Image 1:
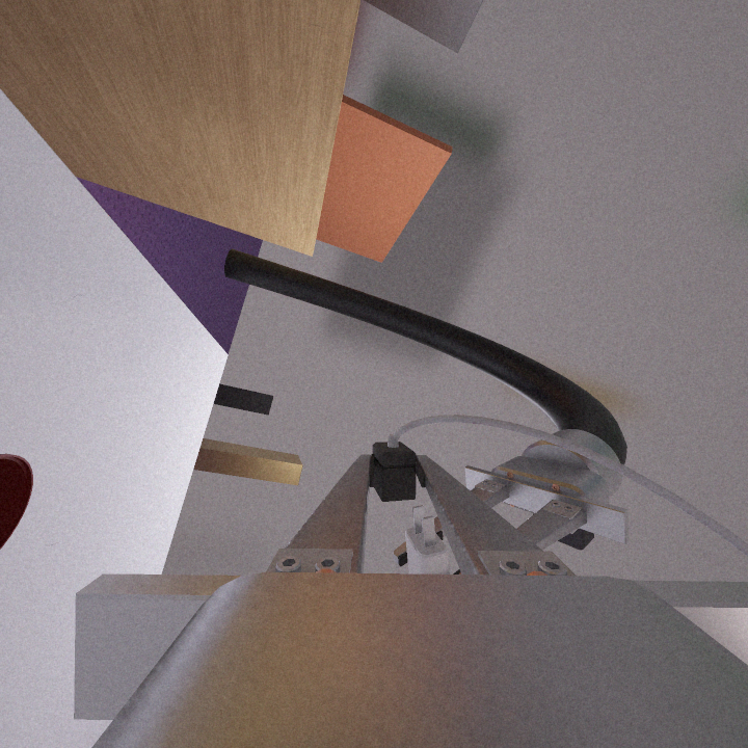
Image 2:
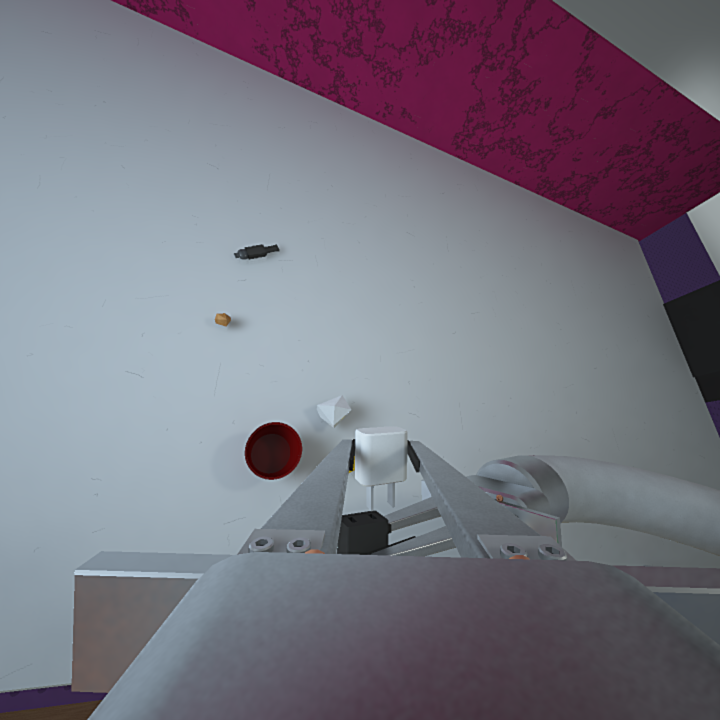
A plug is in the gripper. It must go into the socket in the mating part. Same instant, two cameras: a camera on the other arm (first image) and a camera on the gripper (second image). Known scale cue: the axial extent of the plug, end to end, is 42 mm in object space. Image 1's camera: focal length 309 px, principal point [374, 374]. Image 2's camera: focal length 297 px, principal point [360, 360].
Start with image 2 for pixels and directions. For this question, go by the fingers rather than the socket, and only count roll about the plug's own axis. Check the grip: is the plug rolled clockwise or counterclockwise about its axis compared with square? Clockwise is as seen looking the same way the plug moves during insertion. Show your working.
Across its tip, its midline runs from [368, 509] to [392, 504]
Square in the fingers, that would run from [367, 506] to [393, 507]
So it's rolled about 22° counterclockwise
=> counterclockwise
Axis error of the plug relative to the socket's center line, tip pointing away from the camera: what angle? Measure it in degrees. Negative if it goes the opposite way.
7
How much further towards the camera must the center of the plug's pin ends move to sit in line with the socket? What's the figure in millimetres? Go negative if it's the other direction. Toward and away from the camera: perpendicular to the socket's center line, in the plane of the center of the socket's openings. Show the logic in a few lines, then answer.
Image 2: tip at [380, 506], socket at [362, 518]
Image 1: tip at [422, 511], socket at [392, 491]
Let g be the gap along the axis, d the offset away from image 2's camera, and s the offset to the right in image 2
s ≈ 10.1 mm
In image 2 it looks 5.5 mm out along the axis: 0.94 g + 0.34 d - 0.01 s = 5.5
In image 1 it looks 15.9 mm across the axis (right is positive): -0.76 d + 0.65 s = 15.9
Solving: g = 10.4 mm, d = -12.3 mm
=> -12.3
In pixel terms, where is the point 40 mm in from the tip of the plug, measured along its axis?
[381, 433]
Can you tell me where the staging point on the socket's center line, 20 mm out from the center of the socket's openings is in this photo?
[362, 482]
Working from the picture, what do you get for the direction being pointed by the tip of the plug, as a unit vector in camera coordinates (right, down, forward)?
[-0.01, 1.00, -0.02]
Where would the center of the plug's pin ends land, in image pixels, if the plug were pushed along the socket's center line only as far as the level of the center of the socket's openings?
[380, 527]
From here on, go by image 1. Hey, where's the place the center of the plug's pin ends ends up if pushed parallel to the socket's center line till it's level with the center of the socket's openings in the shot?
[422, 491]
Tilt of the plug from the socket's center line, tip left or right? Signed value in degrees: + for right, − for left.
-5
